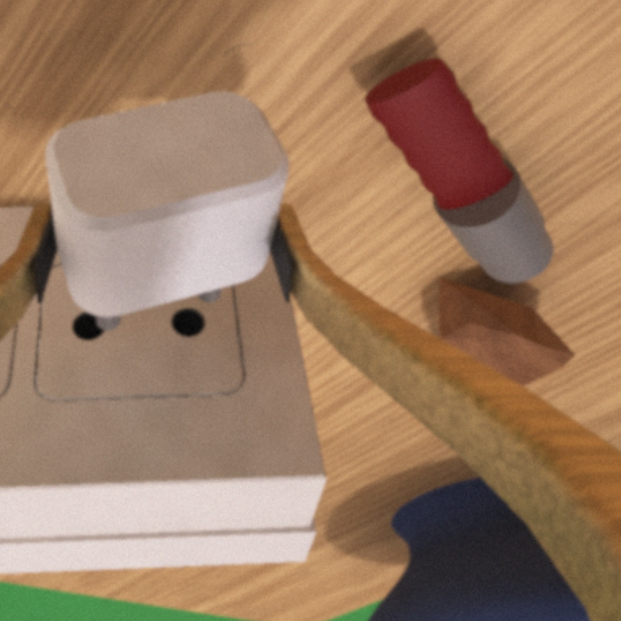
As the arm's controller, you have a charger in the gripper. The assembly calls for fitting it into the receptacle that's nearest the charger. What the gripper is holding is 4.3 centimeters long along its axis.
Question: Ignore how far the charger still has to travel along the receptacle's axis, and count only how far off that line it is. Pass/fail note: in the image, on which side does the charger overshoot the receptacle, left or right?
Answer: Right

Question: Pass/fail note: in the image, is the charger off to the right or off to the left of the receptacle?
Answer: Off to the right

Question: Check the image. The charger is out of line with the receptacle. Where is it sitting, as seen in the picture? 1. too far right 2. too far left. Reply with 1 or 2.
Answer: 1

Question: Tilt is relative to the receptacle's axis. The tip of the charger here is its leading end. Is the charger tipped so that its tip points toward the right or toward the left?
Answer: Its tip points toward the left.

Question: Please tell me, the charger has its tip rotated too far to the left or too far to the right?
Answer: Too far to the left.

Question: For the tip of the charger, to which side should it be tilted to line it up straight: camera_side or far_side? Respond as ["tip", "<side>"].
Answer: ["tip", "camera_side"]

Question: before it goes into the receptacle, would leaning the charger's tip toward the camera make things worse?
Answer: no

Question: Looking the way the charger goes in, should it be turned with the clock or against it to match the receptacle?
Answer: With it

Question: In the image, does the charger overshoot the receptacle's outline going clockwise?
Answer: No.

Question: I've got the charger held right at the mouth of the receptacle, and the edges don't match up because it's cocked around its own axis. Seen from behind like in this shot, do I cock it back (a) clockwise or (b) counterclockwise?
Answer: a

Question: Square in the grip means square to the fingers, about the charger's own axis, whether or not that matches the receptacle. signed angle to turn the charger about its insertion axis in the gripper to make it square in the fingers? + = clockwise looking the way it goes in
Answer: +18°

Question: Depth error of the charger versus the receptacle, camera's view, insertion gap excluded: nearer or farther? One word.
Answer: nearer
